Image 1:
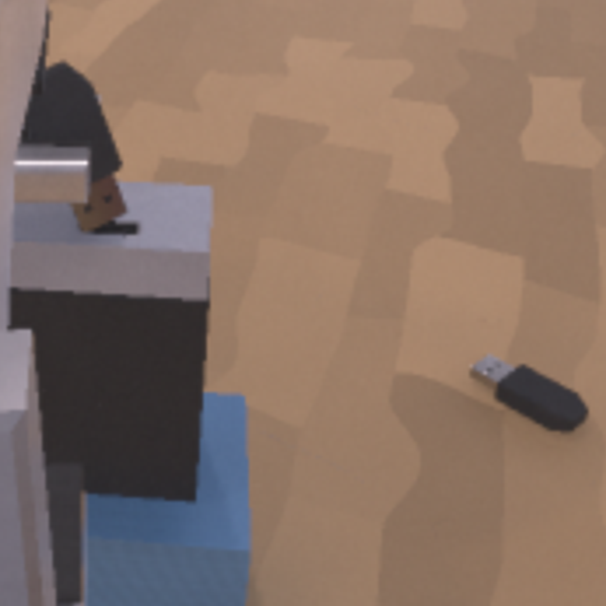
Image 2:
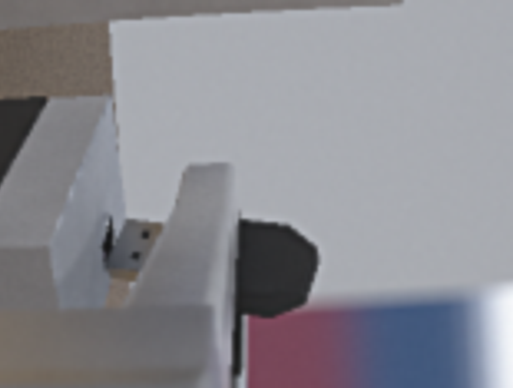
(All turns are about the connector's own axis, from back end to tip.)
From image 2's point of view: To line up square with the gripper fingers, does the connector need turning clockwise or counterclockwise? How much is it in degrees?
clockwise, 24°
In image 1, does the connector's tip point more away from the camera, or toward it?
away
